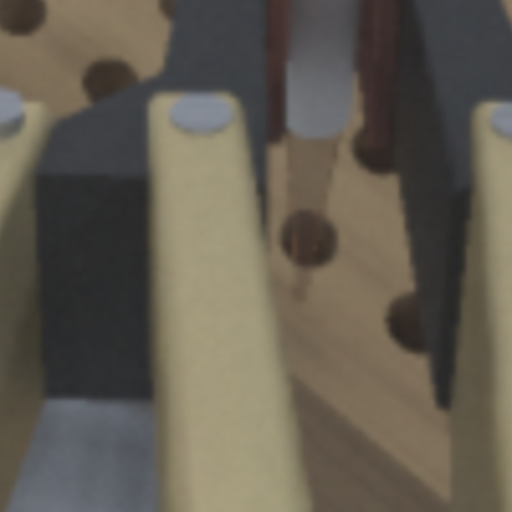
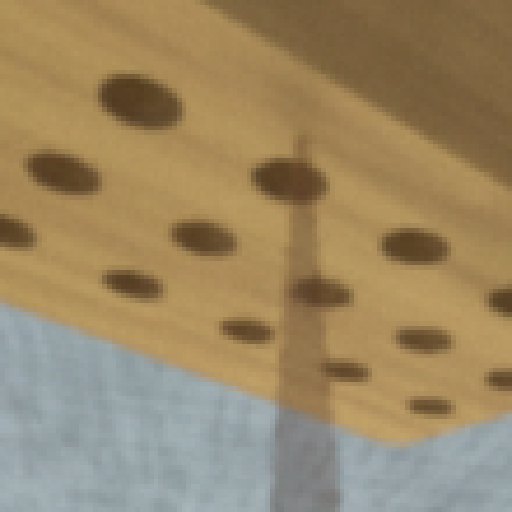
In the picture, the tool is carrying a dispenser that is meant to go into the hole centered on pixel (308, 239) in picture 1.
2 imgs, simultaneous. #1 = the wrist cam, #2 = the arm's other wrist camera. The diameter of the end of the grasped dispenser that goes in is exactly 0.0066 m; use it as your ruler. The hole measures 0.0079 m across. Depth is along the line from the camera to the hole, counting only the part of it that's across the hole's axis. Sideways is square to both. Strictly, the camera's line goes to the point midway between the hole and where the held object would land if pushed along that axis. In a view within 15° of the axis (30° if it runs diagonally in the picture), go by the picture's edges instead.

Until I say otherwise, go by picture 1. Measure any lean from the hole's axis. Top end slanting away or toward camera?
away
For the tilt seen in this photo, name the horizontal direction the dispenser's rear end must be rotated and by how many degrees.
Right, 11.8°
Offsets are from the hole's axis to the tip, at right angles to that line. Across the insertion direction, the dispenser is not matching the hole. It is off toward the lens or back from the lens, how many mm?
Toward the lens, 7.8 mm.
